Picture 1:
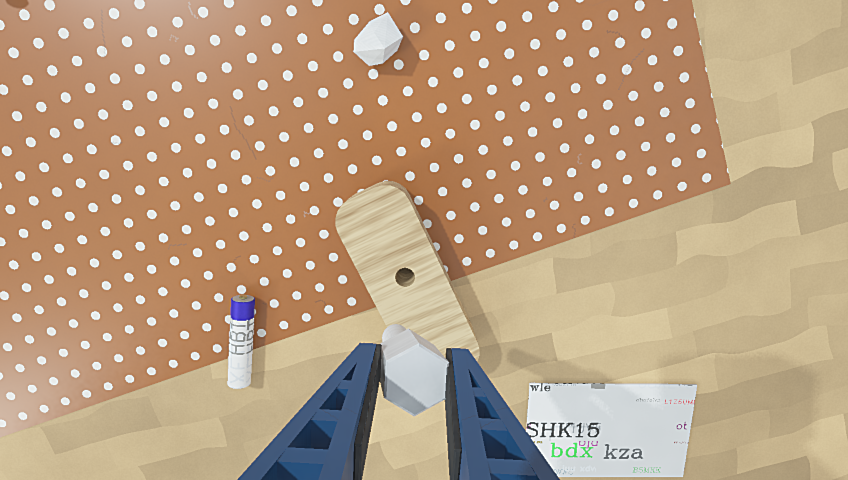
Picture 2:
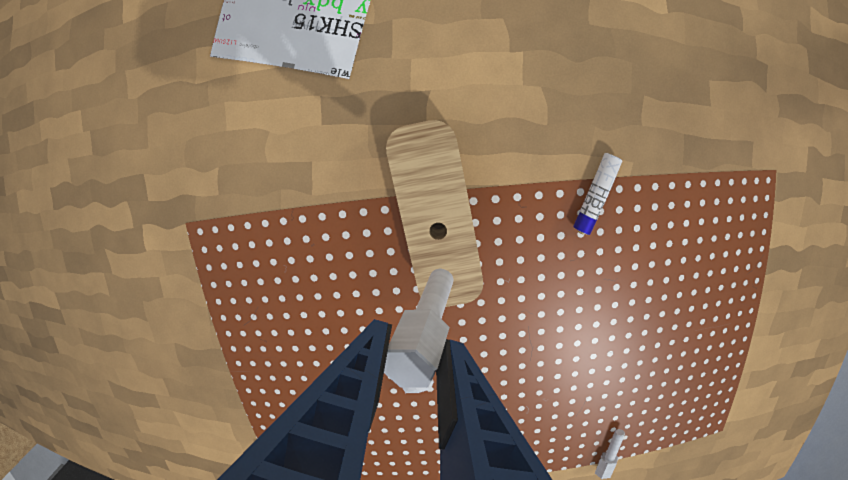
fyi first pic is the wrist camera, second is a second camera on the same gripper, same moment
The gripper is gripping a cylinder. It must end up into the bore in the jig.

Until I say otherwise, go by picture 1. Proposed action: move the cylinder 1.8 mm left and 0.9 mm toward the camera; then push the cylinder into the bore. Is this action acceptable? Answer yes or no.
No. That move goes the wrong way. Tilt the cylinder's tail end 7° left and 13° away from the camera, pivoting on its tip. Shift the cylinder 1.8 mm right and 0.9 mm toward the camera. Then push it straight in.
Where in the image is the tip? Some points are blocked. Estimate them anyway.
x=395, y=337
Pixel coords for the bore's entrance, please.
x=405, y=277
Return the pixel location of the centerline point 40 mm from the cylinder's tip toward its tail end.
x=413, y=373
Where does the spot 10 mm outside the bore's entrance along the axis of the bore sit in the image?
x=404, y=284
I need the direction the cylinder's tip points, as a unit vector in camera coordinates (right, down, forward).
[-0.16, 0.00, 0.99]
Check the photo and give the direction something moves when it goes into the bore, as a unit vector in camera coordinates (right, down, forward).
[-0.02, -0.21, 0.98]
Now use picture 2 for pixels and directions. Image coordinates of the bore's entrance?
x=438, y=231
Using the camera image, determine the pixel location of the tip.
x=441, y=278
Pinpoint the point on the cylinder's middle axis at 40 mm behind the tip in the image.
x=412, y=357
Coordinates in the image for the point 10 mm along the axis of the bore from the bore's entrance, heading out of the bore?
x=437, y=237
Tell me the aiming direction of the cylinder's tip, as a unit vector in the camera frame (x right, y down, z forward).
[0.23, -0.44, 0.87]
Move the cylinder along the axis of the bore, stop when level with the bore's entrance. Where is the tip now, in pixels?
x=442, y=230
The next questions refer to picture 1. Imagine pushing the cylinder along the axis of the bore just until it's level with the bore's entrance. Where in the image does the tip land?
x=400, y=279
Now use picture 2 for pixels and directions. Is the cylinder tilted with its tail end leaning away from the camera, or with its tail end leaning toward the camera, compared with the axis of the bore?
away
